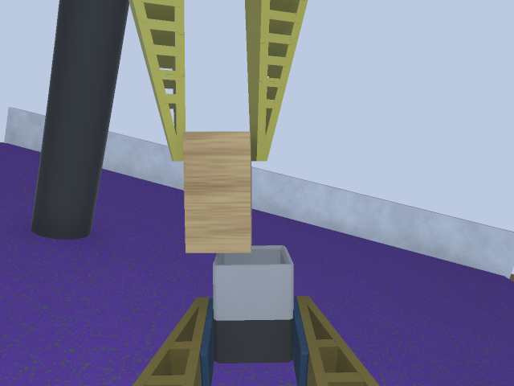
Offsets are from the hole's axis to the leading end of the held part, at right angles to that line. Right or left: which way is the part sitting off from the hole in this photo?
left
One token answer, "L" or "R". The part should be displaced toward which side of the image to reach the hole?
R
